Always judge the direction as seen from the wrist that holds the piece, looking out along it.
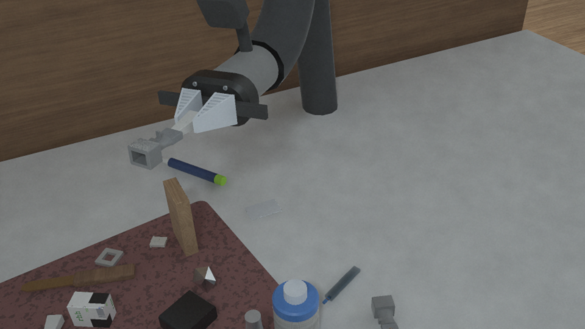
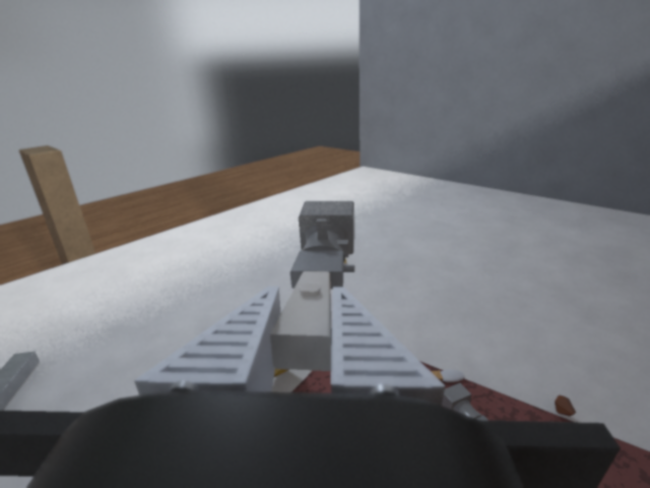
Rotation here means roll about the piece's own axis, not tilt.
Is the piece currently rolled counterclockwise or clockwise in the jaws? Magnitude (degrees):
counterclockwise, 3°
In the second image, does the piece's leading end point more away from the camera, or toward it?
away
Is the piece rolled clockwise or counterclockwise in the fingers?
counterclockwise
